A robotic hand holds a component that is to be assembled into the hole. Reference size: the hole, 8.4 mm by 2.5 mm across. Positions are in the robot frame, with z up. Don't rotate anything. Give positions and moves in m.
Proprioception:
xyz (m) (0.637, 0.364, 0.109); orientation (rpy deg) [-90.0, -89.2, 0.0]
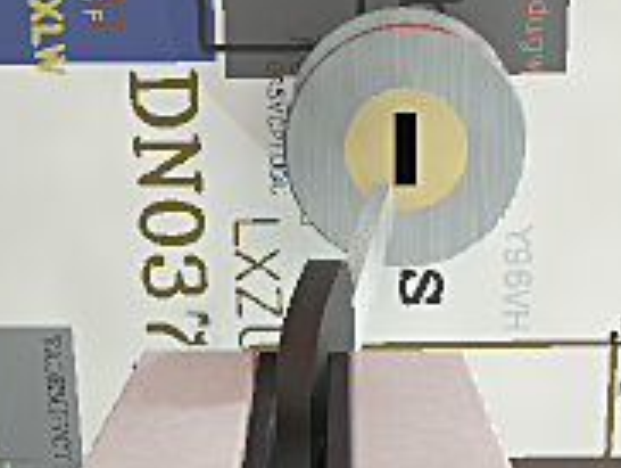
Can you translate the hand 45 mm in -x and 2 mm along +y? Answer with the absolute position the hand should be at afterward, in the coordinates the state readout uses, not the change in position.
(0.592, 0.366, 0.109)
